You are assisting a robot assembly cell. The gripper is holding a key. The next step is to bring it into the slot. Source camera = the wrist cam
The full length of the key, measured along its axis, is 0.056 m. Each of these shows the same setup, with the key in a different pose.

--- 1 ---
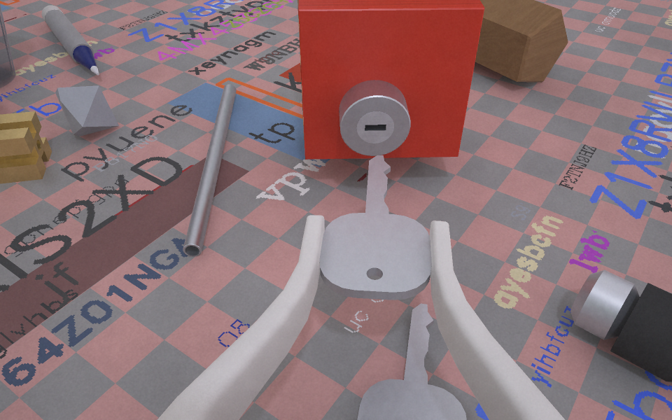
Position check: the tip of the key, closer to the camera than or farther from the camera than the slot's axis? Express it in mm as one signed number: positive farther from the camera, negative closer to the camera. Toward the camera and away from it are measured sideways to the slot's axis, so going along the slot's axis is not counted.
0.0
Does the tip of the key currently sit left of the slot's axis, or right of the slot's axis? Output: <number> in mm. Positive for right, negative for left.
0.0
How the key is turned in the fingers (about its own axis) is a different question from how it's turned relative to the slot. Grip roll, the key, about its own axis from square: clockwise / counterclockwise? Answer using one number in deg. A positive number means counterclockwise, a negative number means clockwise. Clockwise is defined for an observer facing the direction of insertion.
0.0
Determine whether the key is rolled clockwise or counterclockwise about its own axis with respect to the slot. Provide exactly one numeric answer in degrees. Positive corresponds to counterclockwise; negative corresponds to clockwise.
0.9
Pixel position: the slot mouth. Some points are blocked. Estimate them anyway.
[375, 127]
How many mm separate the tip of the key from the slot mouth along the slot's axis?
17.6 mm

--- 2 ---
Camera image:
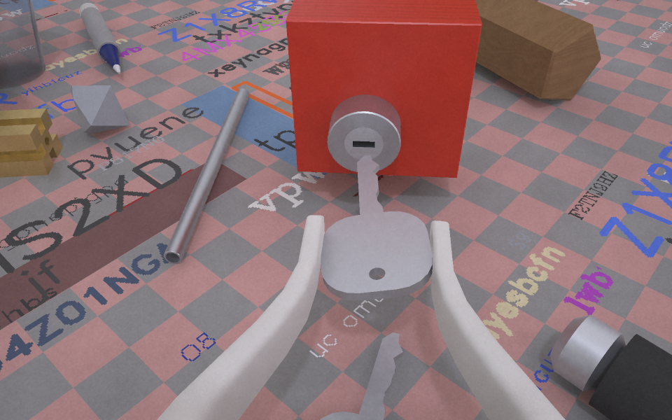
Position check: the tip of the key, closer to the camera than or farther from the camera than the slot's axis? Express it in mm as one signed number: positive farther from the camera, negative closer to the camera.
-0.1
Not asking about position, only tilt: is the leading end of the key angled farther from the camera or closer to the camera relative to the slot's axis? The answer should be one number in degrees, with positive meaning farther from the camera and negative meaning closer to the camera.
0.3
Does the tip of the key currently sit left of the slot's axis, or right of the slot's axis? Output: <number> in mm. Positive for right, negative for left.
1.6
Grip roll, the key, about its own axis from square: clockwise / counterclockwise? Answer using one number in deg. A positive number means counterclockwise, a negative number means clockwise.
8.0
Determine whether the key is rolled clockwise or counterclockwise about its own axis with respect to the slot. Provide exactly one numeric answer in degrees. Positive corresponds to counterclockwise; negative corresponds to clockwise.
8.0
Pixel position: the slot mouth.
[363, 144]
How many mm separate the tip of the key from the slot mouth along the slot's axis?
7.5 mm

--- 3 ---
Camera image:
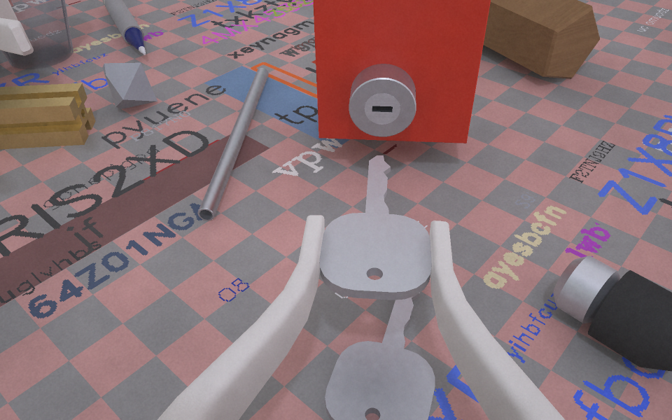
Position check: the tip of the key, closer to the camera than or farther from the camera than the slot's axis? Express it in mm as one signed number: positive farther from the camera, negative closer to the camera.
0.0
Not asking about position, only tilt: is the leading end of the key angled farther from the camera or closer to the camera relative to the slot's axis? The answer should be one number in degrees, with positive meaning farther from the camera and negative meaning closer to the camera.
0.0
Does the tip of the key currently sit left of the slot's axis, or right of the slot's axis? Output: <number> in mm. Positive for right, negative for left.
0.0
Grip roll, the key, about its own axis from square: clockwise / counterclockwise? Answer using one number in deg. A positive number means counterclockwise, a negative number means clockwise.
0.0
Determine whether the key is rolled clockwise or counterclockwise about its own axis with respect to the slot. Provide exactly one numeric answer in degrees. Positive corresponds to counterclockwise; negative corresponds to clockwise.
0.0
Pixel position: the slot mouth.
[382, 109]
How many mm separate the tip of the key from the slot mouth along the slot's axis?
30.0 mm

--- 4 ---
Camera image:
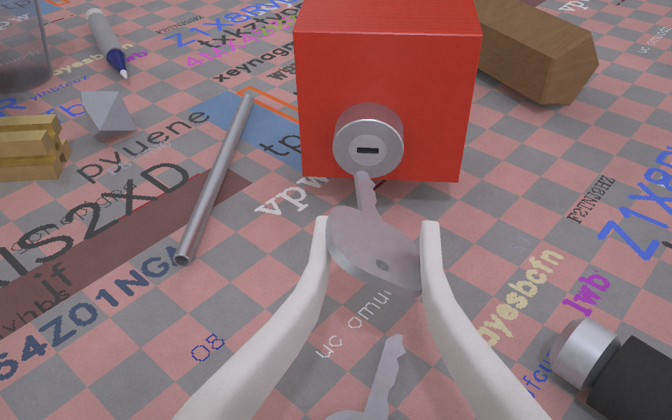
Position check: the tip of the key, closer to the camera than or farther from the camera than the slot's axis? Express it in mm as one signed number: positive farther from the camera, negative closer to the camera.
1.4
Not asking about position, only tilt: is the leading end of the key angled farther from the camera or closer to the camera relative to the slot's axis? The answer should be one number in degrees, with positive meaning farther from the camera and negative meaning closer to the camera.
10.3
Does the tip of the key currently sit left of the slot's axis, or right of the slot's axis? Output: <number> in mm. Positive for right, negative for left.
-0.7
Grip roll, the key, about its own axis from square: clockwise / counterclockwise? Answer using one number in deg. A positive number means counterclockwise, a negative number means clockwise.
-29.1
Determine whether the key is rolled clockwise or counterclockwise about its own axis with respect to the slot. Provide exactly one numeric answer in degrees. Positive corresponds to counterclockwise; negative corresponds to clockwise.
-29.7
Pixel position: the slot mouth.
[367, 150]
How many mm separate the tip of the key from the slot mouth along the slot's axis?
11.4 mm

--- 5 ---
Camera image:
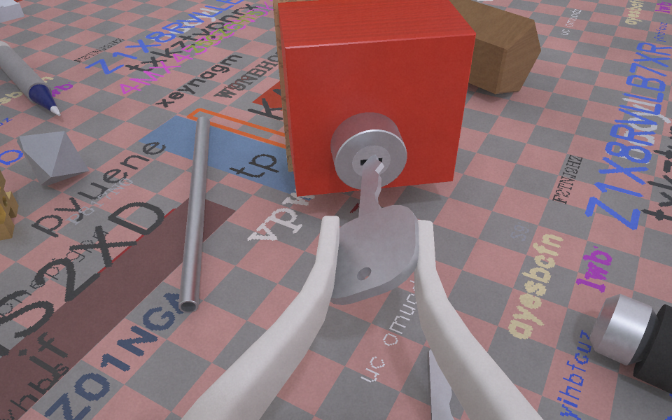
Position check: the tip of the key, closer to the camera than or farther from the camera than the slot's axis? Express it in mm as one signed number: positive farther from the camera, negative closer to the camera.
-4.3
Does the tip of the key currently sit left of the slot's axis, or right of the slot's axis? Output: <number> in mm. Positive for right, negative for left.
1.2
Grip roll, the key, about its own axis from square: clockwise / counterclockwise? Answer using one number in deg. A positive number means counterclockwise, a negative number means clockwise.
30.7
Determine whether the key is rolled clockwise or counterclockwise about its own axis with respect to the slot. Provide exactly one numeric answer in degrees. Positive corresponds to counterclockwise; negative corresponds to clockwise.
30.7
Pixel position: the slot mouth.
[371, 161]
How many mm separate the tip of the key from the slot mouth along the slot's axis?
4.0 mm

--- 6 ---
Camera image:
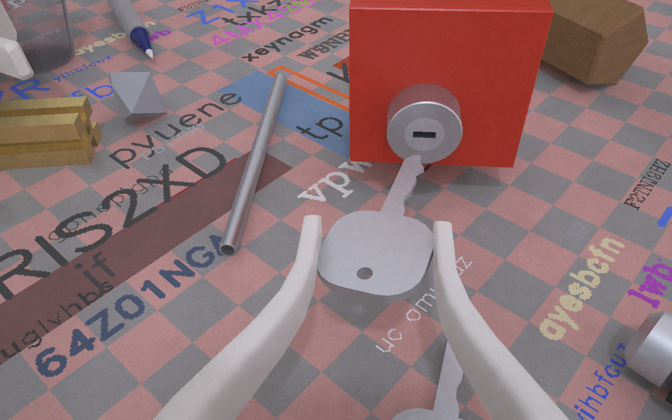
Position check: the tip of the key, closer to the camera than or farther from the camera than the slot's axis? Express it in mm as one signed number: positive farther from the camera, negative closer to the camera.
1.8
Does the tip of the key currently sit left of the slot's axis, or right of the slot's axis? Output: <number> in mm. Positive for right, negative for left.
-2.3
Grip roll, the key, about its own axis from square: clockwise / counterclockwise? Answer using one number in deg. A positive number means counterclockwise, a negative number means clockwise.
5.0
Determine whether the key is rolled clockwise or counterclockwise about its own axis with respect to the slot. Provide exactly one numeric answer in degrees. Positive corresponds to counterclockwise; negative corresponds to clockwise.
4.9
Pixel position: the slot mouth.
[424, 134]
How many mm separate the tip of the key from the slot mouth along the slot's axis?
9.2 mm

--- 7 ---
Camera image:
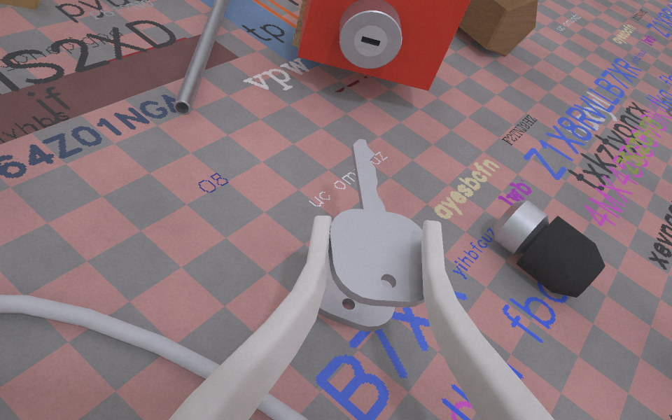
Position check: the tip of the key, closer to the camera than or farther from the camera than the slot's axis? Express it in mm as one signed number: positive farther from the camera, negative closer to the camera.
1.3
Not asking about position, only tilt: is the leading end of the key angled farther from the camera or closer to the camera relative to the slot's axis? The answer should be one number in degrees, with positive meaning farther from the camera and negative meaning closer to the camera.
-7.0
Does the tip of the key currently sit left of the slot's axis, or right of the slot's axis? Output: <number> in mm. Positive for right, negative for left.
-4.6
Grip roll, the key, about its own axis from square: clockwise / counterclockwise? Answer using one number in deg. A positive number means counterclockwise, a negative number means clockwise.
-18.4
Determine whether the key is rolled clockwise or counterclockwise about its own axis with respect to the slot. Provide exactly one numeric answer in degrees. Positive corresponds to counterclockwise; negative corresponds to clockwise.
-0.7
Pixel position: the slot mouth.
[370, 41]
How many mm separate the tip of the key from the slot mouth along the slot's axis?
59.8 mm

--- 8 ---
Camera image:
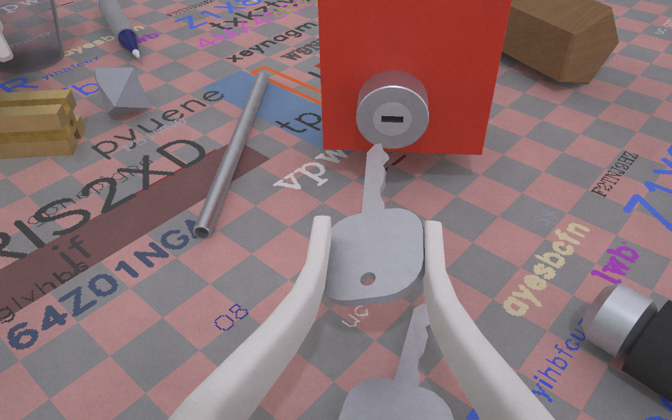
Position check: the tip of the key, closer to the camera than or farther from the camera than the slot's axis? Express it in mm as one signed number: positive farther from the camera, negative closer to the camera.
0.4
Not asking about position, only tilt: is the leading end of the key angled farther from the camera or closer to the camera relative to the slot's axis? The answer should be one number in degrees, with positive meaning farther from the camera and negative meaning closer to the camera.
-7.5
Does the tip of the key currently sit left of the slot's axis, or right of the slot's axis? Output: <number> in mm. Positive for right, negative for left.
-4.0
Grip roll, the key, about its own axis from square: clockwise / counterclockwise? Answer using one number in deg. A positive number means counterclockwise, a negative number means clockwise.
19.1
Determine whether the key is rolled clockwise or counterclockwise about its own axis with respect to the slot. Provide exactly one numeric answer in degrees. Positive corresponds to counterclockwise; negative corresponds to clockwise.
19.0
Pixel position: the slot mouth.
[392, 119]
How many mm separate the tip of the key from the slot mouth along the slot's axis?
15.2 mm
